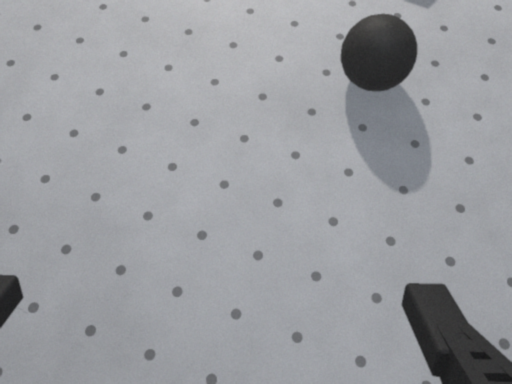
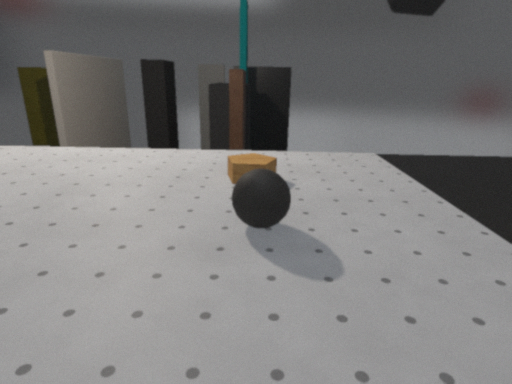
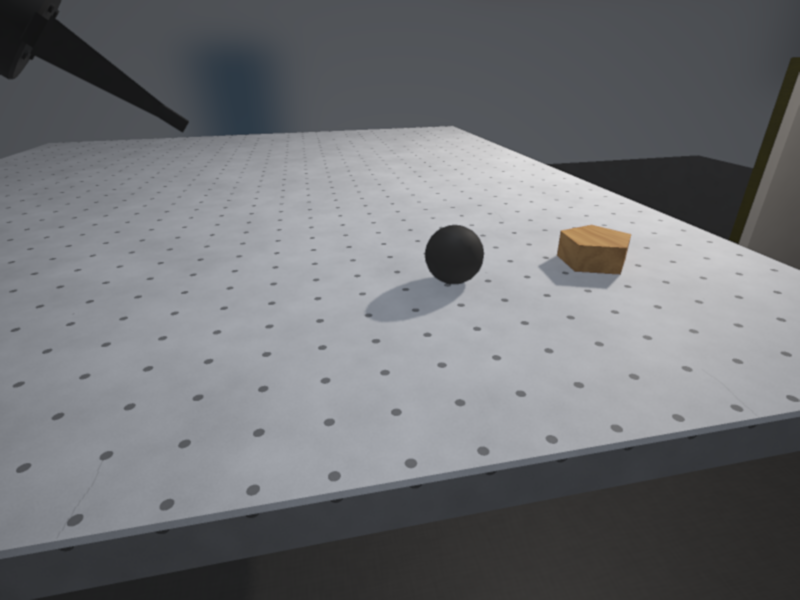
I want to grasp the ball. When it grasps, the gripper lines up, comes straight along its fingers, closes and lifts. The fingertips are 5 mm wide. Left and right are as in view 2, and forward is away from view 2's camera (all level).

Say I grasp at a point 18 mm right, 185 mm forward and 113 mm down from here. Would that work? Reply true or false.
true
